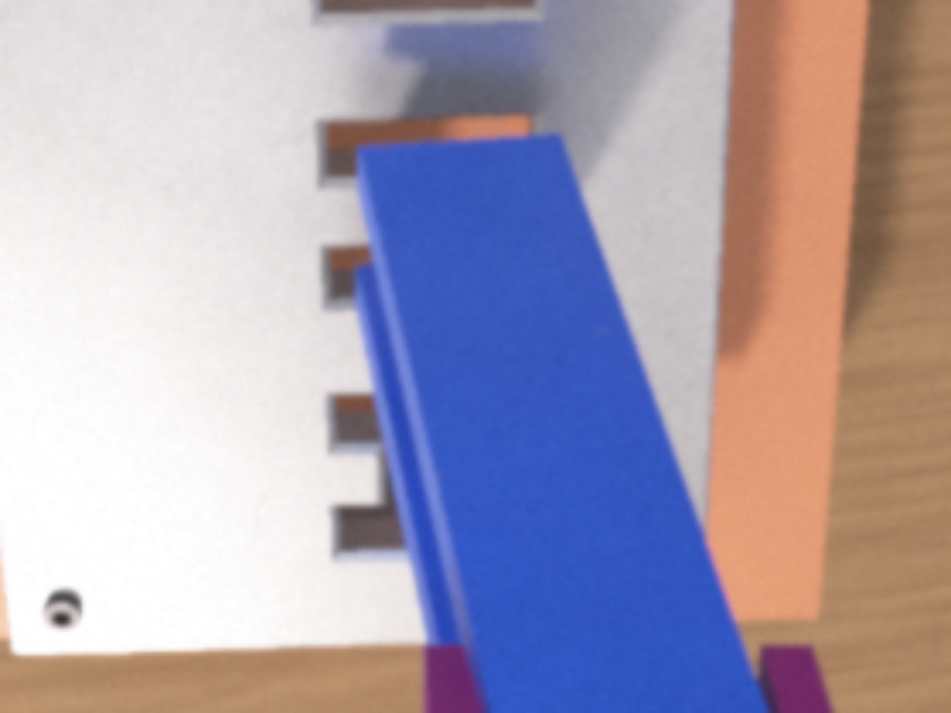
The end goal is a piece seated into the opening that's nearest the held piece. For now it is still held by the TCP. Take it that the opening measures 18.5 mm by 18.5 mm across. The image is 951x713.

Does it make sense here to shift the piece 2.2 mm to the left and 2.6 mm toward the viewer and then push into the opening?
Not yet. That move goes the wrong way. Tilt the piece's tail end 6.0 degrees to the left and 7.9 degrees toward the viewer, pivoting on its leading end. Shift the piece 2.2 mm to the left and 2.6 mm away from the viewer. Then slide it straight in.
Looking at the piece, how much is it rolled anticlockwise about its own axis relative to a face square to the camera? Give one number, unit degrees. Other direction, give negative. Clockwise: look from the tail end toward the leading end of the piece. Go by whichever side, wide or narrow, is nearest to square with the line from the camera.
-14.5
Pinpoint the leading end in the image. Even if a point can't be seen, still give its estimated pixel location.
[455, 221]
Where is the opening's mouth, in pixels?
[430, 214]
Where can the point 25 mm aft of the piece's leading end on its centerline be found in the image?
[510, 414]
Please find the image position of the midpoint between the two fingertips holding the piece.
[612, 705]
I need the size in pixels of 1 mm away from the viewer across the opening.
9.6
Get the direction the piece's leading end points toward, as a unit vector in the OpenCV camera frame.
[-0.11, -0.56, 0.82]
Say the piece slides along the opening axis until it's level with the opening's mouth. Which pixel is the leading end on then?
[452, 187]
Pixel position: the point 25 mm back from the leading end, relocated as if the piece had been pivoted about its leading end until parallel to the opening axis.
[473, 384]
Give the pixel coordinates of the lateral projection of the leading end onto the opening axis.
[433, 248]
